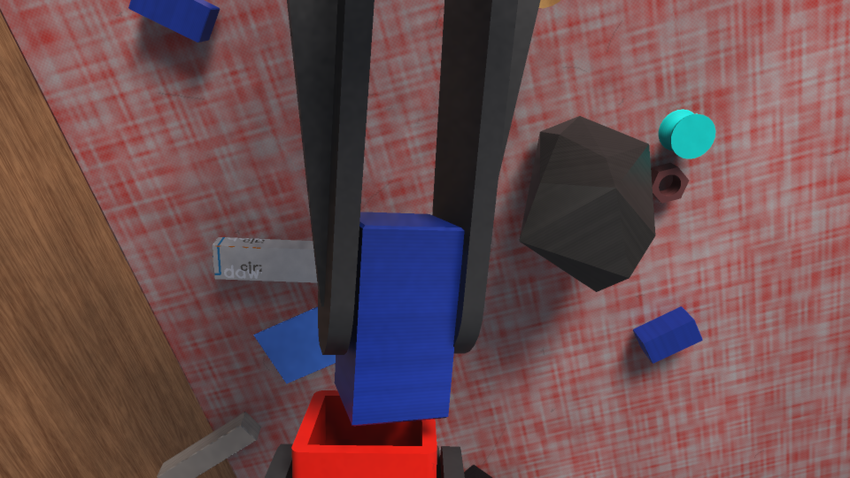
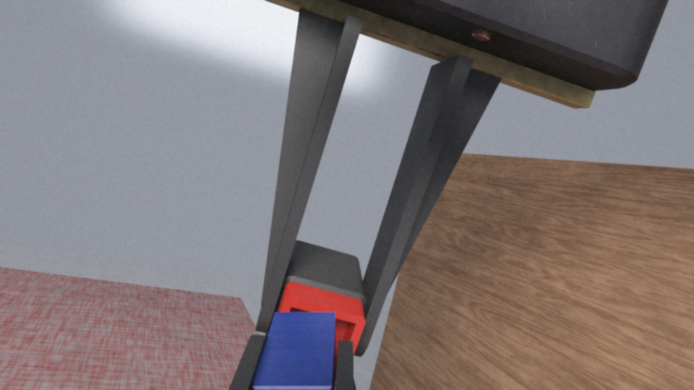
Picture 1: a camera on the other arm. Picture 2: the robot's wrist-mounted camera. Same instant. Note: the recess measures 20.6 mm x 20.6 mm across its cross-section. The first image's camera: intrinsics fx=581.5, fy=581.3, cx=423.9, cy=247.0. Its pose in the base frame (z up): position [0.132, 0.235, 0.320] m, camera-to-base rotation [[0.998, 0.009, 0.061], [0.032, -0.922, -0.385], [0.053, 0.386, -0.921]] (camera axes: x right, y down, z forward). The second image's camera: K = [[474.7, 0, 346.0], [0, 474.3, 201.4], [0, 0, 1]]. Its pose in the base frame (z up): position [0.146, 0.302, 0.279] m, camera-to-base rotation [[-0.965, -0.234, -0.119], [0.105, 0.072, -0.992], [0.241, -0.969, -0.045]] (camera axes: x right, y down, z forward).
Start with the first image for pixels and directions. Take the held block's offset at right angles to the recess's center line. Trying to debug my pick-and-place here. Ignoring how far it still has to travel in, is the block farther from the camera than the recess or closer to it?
Closer

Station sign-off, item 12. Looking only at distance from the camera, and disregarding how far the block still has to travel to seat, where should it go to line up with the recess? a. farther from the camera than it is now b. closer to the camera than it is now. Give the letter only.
a

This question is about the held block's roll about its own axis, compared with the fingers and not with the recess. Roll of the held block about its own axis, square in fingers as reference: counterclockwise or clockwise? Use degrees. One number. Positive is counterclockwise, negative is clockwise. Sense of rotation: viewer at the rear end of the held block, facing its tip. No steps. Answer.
4

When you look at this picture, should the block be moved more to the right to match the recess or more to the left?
left

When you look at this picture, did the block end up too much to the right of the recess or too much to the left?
right

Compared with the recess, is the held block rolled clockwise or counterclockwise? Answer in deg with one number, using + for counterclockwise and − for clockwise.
18

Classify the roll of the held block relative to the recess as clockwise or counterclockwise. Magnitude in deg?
18 deg counterclockwise

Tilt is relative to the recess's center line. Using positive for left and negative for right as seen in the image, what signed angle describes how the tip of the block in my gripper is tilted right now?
3°

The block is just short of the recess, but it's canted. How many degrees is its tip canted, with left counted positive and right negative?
+3°
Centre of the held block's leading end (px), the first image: [388, 401]
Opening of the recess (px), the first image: [369, 418]
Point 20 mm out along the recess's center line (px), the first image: [369, 320]
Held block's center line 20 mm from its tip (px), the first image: [395, 297]
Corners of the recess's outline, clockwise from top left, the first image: [325, 395], [421, 396], [422, 446], [307, 444]
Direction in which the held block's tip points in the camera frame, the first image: [-0.07, 0.98, 0.18]
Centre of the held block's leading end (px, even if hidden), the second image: [306, 337]
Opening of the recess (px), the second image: [314, 343]
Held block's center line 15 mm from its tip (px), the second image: [301, 368]
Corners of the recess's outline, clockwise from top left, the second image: [290, 306], [356, 323], [336, 379], [272, 364]
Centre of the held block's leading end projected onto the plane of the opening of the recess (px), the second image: [306, 326]
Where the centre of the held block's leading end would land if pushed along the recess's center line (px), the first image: [388, 431]
